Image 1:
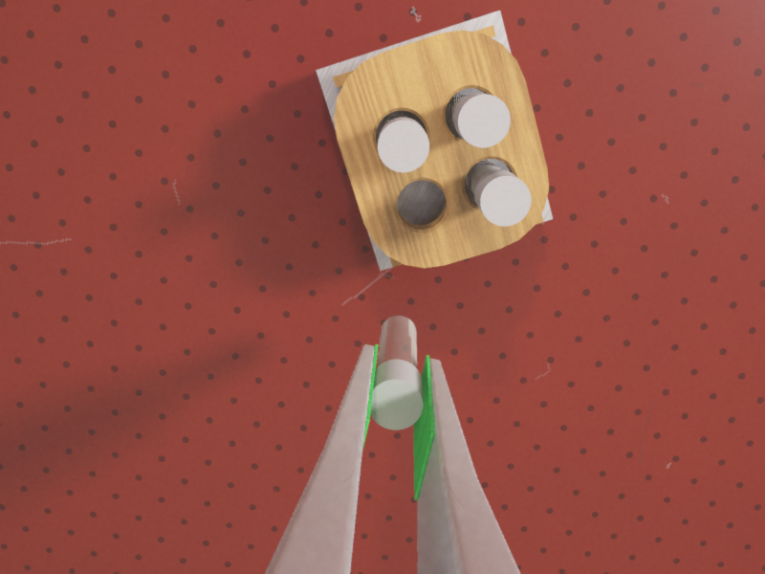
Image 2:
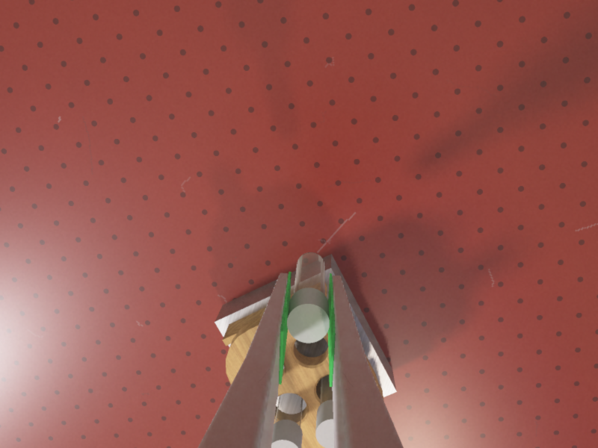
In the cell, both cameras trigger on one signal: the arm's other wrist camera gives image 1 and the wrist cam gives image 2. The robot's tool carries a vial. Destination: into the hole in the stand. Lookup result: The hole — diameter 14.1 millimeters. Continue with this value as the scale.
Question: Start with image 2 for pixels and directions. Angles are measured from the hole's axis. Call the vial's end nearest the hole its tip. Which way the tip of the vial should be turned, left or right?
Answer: It should be turned to the right.

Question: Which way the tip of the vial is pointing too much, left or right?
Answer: It points too much to the left.
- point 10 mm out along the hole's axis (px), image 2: (309, 362)
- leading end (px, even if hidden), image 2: (310, 264)
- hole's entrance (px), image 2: (310, 350)
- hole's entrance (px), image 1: (421, 205)
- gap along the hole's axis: 3.1 mm
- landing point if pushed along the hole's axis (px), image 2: (311, 261)
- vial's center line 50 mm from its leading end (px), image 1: (395, 402)

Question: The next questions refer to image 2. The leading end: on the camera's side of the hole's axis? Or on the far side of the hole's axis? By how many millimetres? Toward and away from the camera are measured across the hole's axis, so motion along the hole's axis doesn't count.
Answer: camera's side, 36.6 mm

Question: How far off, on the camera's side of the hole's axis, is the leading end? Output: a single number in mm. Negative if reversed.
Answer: 36.6
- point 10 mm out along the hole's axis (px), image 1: (423, 211)
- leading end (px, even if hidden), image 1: (398, 331)
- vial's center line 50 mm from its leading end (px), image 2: (308, 321)
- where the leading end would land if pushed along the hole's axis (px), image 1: (398, 327)

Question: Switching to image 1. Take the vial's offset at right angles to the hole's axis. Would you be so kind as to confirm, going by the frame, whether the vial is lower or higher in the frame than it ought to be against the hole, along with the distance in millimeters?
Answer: Lower, 36.2 mm

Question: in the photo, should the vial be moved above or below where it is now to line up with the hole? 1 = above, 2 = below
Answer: 1
